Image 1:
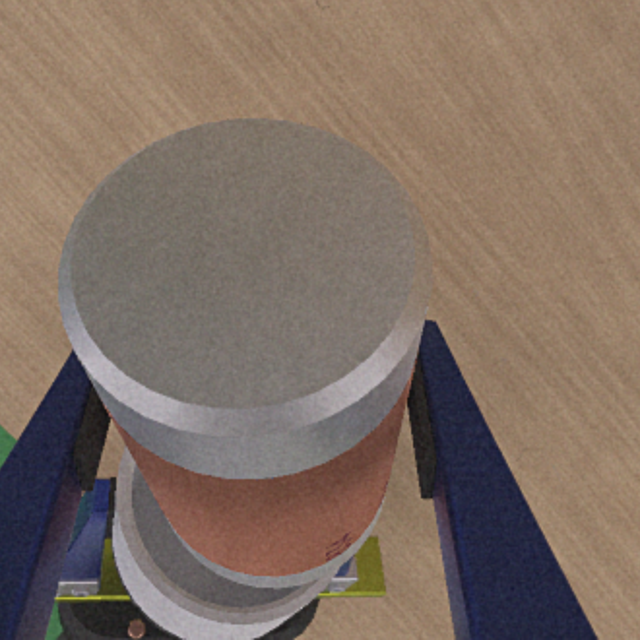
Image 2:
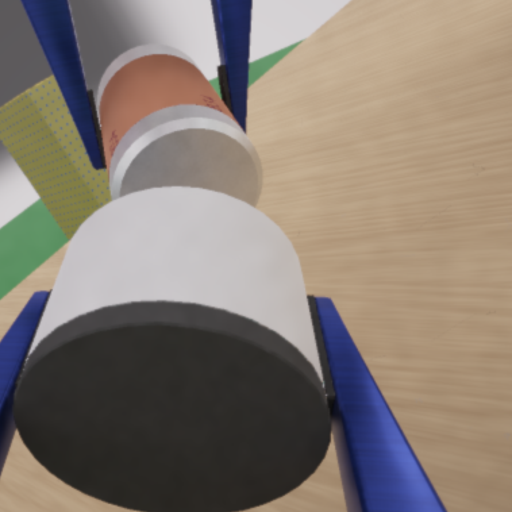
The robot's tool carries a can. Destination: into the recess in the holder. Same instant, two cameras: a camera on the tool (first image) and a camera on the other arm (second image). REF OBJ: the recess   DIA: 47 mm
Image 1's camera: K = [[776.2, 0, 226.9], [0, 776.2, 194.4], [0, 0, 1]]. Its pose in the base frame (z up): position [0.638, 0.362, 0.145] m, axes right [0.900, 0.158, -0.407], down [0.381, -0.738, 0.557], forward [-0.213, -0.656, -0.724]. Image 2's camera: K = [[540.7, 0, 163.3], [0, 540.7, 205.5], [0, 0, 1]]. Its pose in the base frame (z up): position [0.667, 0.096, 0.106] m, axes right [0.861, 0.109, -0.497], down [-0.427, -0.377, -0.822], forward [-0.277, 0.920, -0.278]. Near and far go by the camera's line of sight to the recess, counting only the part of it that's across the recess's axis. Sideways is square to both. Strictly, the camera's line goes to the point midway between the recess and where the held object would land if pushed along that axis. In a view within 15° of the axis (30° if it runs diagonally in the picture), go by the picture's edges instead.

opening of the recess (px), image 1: (238, 487)
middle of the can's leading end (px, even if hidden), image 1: (271, 466)
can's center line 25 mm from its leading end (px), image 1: (264, 414)
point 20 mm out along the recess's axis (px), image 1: (254, 459)
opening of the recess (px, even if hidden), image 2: (180, 287)
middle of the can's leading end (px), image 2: (190, 193)
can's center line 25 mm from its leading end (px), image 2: (173, 153)
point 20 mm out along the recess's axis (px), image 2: (185, 234)
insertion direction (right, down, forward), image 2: [-0.08, 0.56, -0.83]
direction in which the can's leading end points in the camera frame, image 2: [0.16, 0.52, -0.84]
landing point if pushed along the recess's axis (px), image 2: (184, 270)
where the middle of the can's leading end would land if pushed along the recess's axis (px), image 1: (243, 511)
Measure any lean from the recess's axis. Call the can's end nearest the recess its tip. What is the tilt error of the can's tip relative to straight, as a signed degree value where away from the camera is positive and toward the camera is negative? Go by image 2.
-3°
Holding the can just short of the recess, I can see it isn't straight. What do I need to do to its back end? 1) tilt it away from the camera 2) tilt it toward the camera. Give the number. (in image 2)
2
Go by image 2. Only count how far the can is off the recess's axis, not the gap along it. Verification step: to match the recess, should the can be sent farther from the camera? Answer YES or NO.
YES
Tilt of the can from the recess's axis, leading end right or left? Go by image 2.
right
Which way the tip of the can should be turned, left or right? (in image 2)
It should be turned to the left.
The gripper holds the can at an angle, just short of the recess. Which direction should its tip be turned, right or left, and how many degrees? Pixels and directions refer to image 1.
Left, 12 degrees
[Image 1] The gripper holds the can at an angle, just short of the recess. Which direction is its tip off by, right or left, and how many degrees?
Right, 12 degrees
